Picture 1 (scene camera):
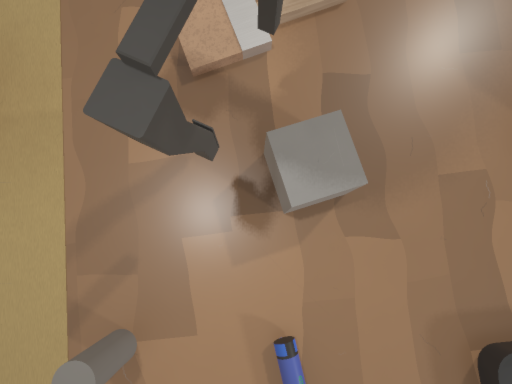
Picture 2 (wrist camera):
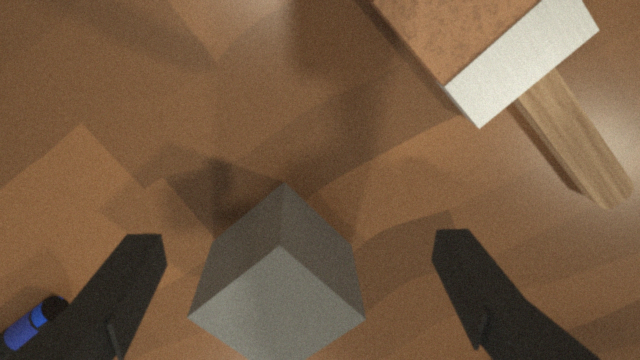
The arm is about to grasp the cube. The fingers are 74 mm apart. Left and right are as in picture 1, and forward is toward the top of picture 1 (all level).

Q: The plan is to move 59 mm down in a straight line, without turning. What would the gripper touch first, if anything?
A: Nothing
